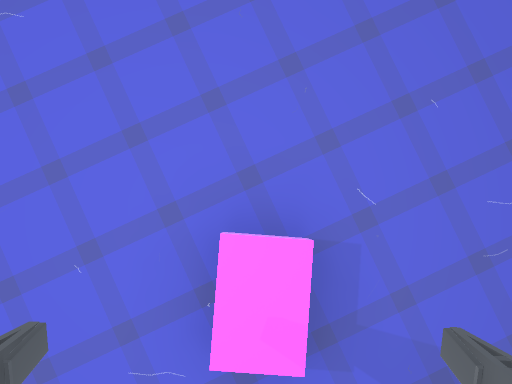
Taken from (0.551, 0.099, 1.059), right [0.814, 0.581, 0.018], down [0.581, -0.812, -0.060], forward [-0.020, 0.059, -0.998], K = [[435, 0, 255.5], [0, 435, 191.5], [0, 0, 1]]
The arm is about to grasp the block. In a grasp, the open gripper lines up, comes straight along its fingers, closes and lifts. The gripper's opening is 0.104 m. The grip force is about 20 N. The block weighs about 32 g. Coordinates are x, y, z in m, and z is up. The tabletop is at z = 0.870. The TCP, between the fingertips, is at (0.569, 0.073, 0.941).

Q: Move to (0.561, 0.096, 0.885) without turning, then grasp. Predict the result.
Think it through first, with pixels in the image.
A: Open fingertips: (133, 236) and (394, 241)
Their height above the table: 0.015 m
Way in: clear.
The fingers overlap it by 0.005 m from their tips.
Width at the pads: 0.036 m
Once gripped, the pads press on it head-on.
Weight: about 32 g
Center of mass: (261, 300)
The pads can hold that.
Answer: It's held firmly, and lifts cleanly.
